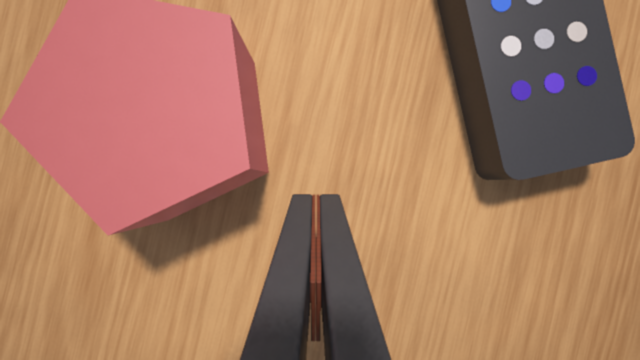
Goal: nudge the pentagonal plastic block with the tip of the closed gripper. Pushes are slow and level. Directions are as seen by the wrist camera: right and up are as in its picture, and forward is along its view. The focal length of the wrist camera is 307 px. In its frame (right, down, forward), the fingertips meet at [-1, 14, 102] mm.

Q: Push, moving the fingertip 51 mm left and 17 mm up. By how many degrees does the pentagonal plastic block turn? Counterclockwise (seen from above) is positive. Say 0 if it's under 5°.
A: -16

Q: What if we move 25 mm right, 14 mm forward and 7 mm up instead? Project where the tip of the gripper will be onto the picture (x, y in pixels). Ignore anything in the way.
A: [383, 196]

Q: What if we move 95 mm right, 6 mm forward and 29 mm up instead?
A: [587, 137]

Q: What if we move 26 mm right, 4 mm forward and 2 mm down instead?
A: [390, 224]
